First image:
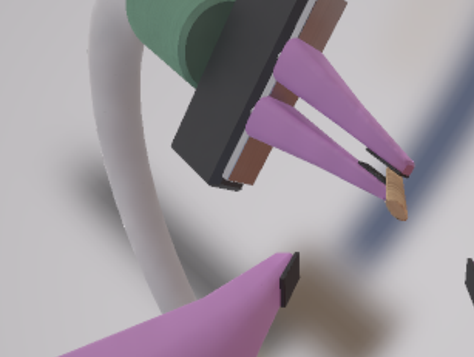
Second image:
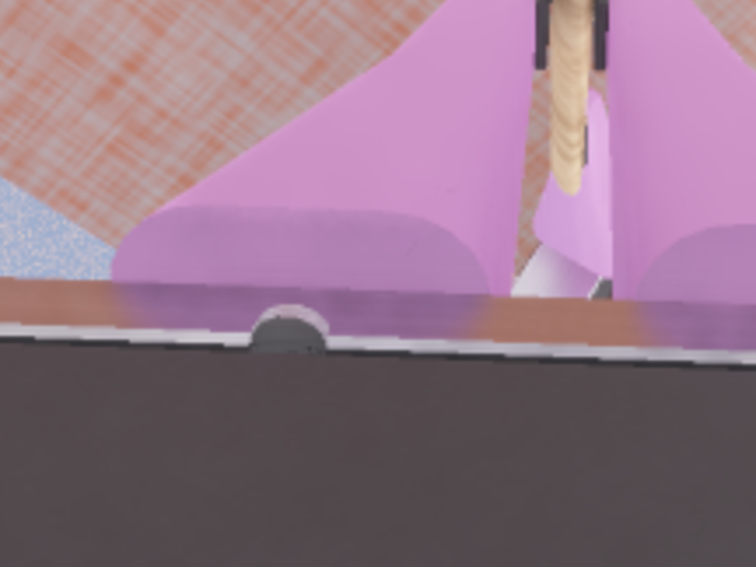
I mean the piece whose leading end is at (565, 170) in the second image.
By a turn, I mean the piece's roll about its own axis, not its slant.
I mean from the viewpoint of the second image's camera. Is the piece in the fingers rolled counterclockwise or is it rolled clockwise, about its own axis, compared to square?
Counterclockwise
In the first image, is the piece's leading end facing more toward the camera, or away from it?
Toward
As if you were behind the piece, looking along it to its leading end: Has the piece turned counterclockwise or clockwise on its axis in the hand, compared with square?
Counterclockwise
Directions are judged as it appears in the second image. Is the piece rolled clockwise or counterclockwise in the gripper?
Counterclockwise
